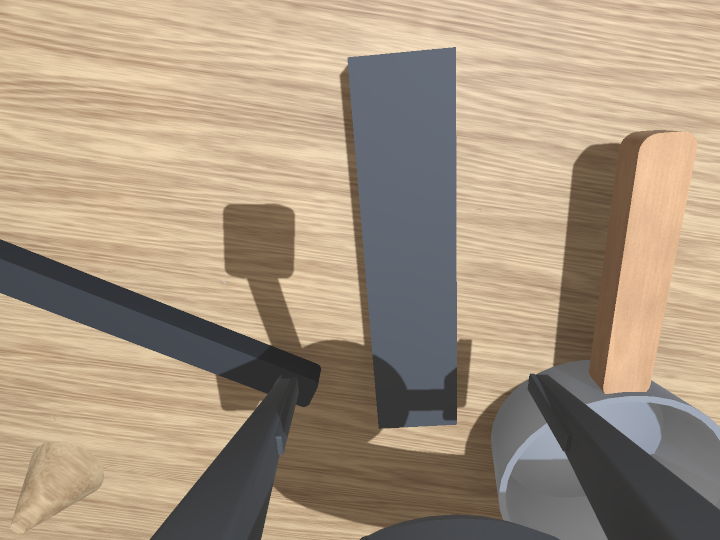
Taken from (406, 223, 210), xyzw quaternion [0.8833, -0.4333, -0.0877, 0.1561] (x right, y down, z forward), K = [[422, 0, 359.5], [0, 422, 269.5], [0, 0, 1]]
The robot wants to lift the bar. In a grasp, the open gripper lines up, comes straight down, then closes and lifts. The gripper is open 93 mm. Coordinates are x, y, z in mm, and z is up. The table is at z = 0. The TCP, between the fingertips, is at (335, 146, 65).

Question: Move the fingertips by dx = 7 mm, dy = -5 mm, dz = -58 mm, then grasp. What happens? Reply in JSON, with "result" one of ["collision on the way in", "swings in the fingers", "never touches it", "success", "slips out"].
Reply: {"result": "success"}

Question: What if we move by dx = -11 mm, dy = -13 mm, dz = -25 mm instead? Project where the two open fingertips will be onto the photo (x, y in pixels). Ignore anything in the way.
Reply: (315, 381) and (512, 378)

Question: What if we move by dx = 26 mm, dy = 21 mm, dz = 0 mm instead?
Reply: (292, 310) and (539, 305)

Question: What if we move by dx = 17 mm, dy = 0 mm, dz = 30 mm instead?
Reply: (313, 405) and (600, 401)

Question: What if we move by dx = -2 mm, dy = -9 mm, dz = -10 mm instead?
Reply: (317, 383) and (532, 380)

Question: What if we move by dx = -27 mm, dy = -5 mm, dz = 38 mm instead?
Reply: (249, 510) and (521, 508)

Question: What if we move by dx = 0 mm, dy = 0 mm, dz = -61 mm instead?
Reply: (315, 316) and (488, 313)

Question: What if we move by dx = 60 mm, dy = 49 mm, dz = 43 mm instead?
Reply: (248, 227) and (629, 217)
